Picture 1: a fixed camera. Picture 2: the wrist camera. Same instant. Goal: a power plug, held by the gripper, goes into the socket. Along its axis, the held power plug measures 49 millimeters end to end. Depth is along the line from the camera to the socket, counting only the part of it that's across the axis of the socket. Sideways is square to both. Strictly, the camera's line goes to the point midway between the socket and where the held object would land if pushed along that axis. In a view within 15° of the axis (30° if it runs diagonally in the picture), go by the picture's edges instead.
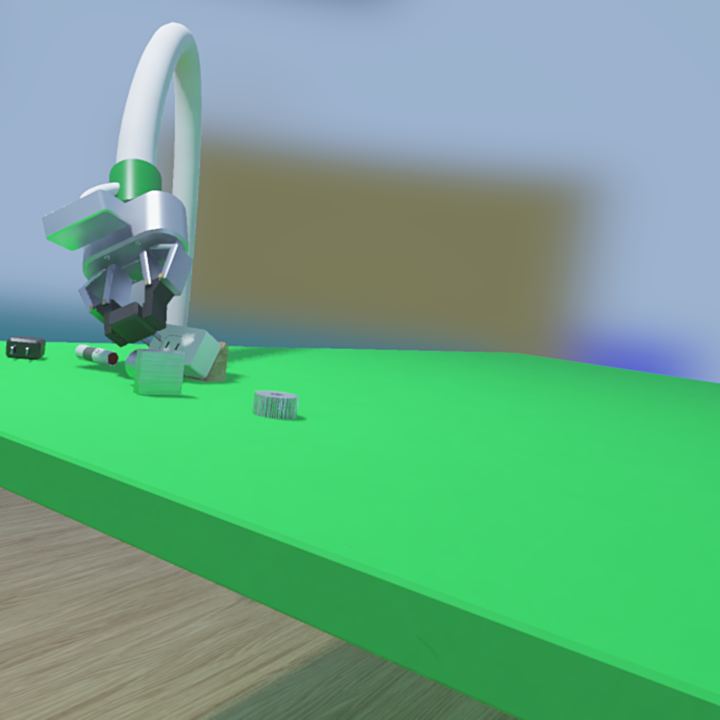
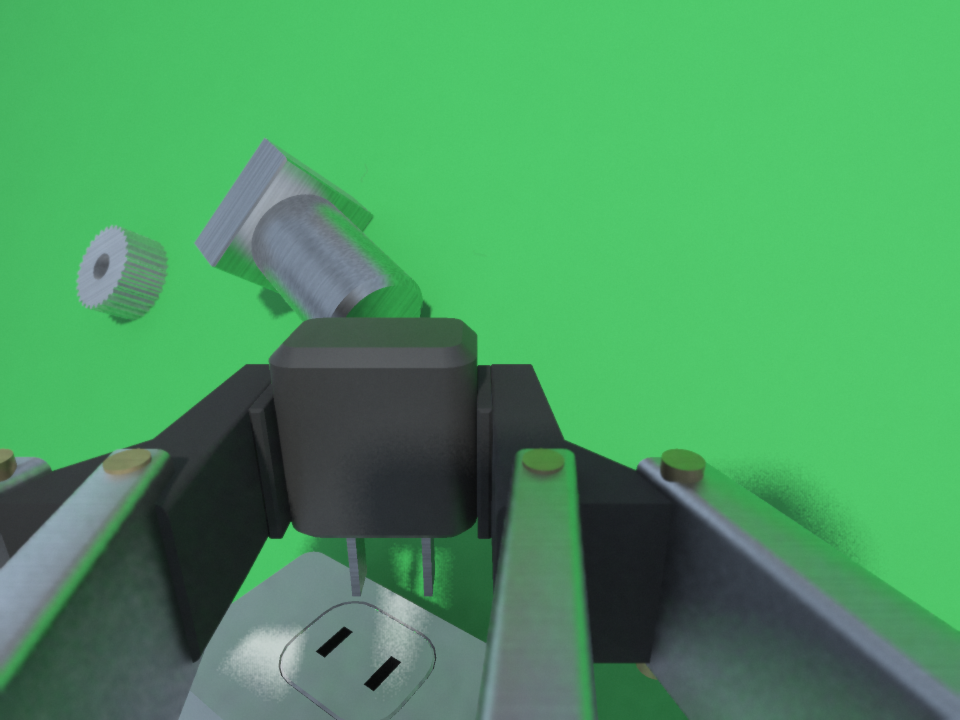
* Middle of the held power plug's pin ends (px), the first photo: (155, 341)
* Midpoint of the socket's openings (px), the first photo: (172, 345)
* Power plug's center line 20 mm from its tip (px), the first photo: (141, 330)
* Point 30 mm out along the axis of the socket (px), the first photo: (152, 329)
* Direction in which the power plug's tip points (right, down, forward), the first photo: [0.37, 0.49, 0.79]
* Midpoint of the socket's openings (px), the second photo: (358, 656)
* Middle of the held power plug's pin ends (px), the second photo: (394, 585)
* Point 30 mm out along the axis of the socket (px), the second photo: (344, 525)
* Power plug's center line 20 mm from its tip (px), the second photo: (388, 491)
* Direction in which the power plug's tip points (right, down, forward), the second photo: [0.00, 0.93, 0.36]
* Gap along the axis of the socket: 15.6 mm
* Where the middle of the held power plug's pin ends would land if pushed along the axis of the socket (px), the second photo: (399, 649)
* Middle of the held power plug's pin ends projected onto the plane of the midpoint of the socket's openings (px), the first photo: (165, 350)

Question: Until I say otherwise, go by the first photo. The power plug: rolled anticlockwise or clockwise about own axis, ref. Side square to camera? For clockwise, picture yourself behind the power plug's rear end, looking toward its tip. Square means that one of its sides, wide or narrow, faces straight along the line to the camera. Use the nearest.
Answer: Clockwise

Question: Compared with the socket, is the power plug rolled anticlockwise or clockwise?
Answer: Anticlockwise

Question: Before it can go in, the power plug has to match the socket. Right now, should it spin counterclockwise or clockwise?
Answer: clockwise

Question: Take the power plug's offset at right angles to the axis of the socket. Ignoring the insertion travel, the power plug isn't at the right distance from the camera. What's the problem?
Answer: It's too far from the camera.
